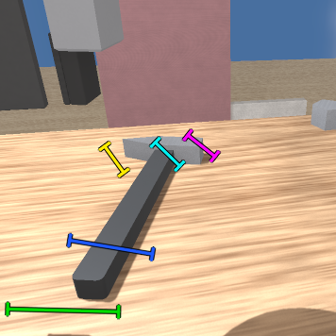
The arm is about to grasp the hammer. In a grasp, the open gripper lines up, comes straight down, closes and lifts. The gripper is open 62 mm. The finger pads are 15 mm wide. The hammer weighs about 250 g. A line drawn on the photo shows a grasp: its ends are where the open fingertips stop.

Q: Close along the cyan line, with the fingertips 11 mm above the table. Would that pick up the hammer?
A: Yes
